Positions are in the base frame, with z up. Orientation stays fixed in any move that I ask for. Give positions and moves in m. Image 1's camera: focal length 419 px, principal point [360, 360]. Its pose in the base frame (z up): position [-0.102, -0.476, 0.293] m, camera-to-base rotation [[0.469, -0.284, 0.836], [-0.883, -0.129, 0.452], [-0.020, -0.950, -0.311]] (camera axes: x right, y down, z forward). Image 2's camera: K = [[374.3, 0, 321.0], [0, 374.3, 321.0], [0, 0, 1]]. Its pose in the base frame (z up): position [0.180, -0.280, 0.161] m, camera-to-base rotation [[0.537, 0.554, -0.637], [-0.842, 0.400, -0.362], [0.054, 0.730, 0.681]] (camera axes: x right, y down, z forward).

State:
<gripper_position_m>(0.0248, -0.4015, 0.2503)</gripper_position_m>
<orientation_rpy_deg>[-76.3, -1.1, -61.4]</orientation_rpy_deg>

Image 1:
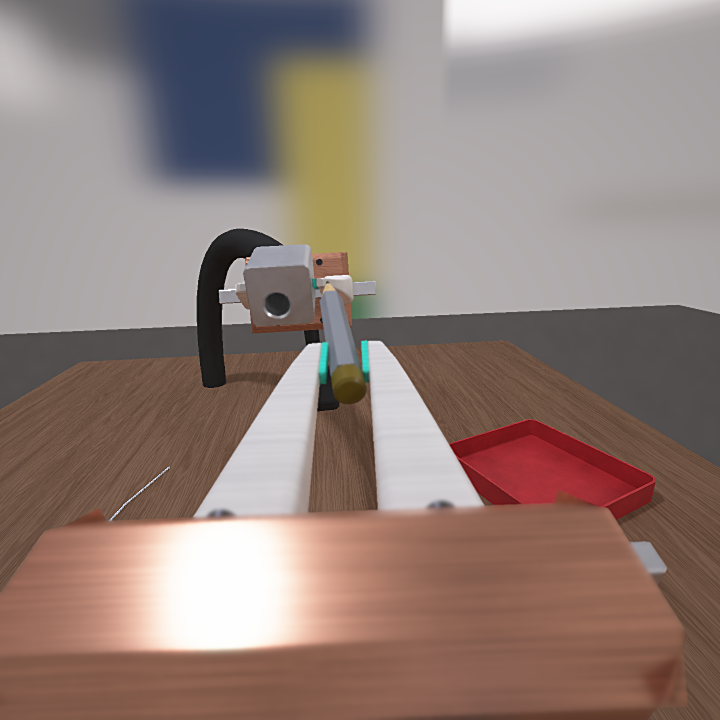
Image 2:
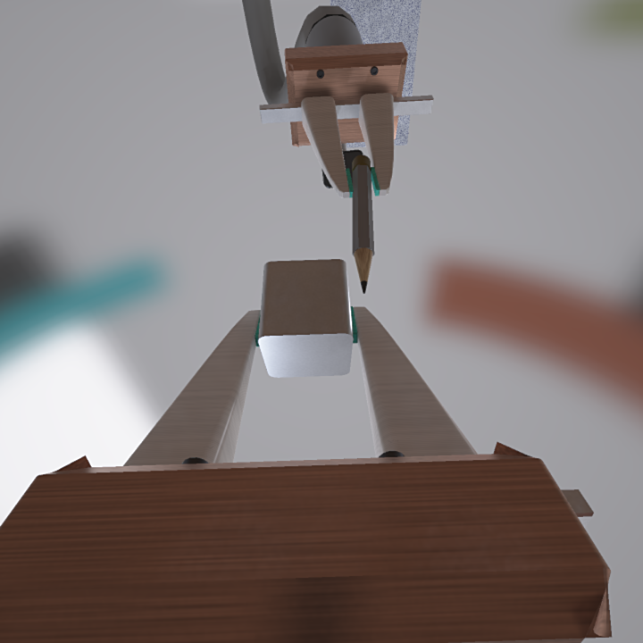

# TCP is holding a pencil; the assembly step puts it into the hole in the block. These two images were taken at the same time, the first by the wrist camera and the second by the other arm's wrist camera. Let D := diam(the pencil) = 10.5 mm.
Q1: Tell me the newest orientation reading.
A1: [-76.3, -1.1, -61.4]
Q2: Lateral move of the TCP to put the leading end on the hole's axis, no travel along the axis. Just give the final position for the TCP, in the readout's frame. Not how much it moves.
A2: (0.0133, -0.3774, 0.2386)
